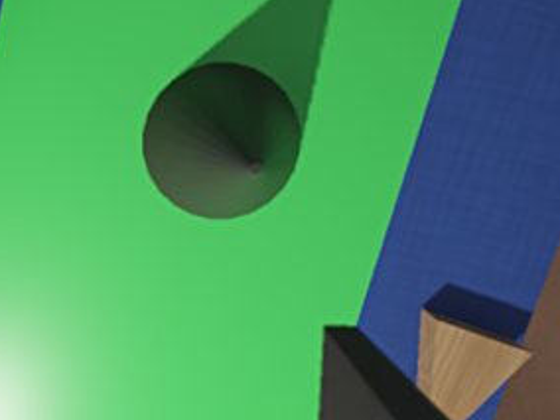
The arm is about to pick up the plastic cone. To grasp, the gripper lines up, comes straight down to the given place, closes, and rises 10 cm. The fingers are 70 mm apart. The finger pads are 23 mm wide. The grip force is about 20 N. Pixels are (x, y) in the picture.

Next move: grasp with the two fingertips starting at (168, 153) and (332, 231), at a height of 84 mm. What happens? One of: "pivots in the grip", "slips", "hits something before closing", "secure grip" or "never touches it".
never touches it
